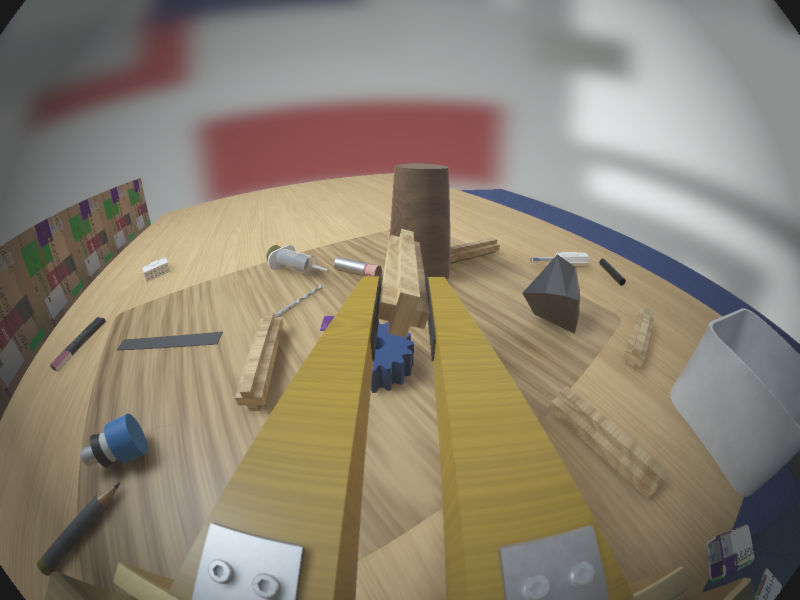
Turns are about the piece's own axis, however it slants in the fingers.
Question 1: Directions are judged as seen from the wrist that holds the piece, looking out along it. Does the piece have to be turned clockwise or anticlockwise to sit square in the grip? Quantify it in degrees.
Anticlockwise, 15°
